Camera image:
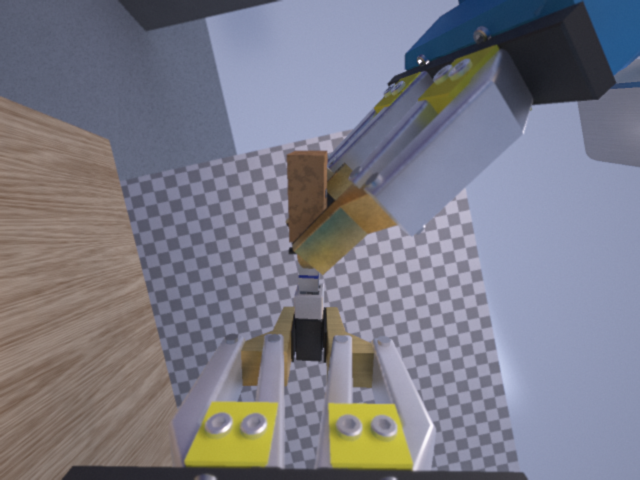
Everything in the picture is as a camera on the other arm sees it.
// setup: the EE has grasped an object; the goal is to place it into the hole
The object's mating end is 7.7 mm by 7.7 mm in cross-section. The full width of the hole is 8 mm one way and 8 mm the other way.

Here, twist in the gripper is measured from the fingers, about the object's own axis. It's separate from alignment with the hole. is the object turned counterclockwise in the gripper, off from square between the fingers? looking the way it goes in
no
